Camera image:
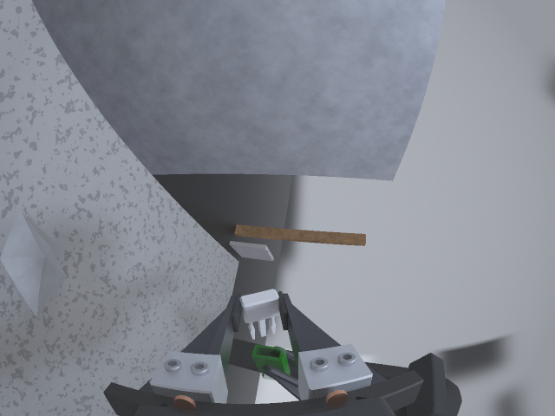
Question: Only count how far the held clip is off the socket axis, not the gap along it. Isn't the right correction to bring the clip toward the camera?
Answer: Yes
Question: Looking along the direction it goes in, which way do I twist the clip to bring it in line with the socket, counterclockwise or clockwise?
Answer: Twist it 32° clockwise.
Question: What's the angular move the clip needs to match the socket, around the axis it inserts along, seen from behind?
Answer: 32 degrees clockwise
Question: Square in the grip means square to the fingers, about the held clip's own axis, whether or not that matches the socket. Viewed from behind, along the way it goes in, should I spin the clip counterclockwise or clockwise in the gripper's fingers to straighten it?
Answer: clockwise
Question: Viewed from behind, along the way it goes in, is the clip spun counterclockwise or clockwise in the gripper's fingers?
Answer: counterclockwise
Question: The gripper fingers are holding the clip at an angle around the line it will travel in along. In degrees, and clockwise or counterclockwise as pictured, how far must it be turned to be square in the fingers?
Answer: 15 degrees, clockwise
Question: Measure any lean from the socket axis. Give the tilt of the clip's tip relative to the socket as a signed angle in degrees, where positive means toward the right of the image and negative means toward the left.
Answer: -7°
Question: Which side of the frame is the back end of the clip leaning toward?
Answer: Right
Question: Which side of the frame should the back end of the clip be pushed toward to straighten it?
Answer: Left
